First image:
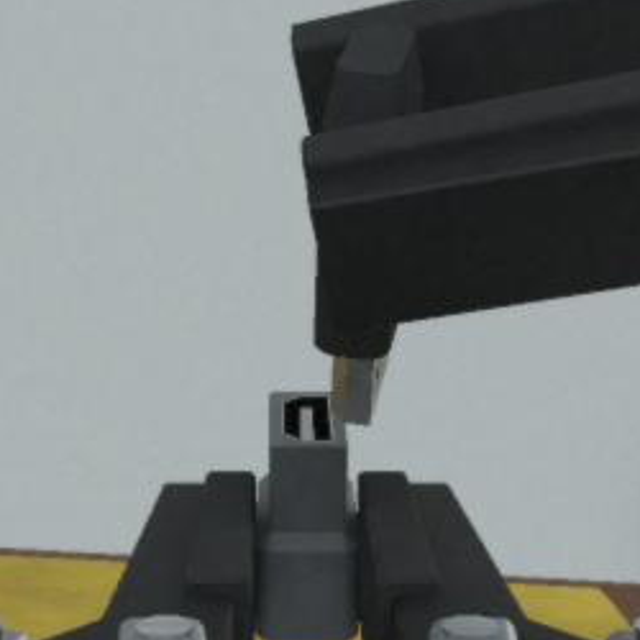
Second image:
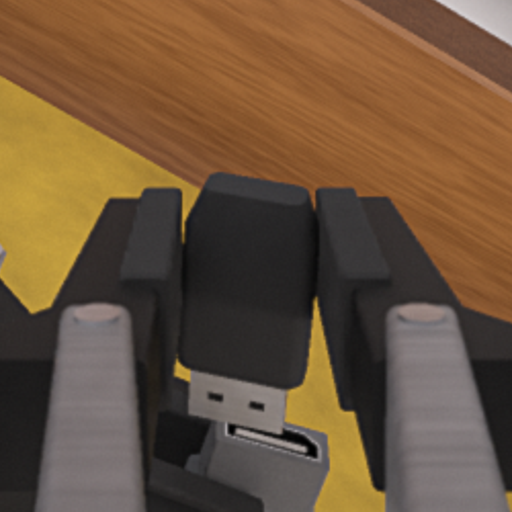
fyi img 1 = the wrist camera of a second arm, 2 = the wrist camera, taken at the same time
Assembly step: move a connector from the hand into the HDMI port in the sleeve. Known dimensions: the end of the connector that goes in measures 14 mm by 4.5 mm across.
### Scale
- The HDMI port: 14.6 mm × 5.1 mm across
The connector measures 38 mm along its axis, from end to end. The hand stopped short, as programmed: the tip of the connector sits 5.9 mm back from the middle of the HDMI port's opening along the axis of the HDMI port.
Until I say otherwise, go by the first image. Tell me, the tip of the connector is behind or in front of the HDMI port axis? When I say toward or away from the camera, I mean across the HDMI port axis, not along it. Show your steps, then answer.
The first image: tip at (359, 389), HDMI port at (306, 417)
The second image: tip at (237, 415), HDMI port at (272, 436)
Let g be the gap along the axis, d the offset away from the first image's camera, and s the offset to the right in the first image
s ≈ 5.7 mm
In the first image it looks 3.1 mm out along the axis: 0.94 g + 0.34 d - 0.01 s = 3.1
In the second image it looks -5.9 mm across the axis (right is positive): 0.98 d + 0.21 s = -5.9
Solving: g = 6.0 mm, d = -7.2 mm
Answer: in front
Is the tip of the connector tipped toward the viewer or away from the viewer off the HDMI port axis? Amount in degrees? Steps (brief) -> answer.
If it were straight, the connector would be seen about 71° from end-on
It's seen about 58° from end-on
Its rear end leans 71 - 58 = 13° toward the viewer, so its tip points away from the viewer
Answer: 13 deg away
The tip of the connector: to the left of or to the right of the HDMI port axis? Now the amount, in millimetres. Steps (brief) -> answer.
Tip at (359, 389), HDMI port at (306, 417)
Gap along the axis ≈ 5.9 mm
Pushed straight in, it lands at (358, 441)
Its miss has a component of 51.7 px to the right
Scale that way ≈ 9.03 px/mm
Offset = 51.7 / 9.03 = 5.7 mm
Answer: 5.7 mm right
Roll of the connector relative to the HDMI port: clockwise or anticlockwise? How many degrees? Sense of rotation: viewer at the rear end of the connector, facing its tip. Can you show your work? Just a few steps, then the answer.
Across its tip, its midline runs from (338, 387) to (379, 392)
Matched to the HDMI port, that would run from (338, 389) to (380, 389)
So it's rolled about 12° clockwise
Answer: 12 deg clockwise
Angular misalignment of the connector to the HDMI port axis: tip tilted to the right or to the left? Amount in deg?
1 deg left
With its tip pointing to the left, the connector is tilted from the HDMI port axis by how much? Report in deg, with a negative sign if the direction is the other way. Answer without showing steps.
1
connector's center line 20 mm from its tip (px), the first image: (368, 220)
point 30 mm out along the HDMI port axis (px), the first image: (308, 154)
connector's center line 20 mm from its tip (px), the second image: (247, 300)
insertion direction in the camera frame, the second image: [-0.28, 0.90, 0.33]
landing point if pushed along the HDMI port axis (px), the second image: (225, 447)
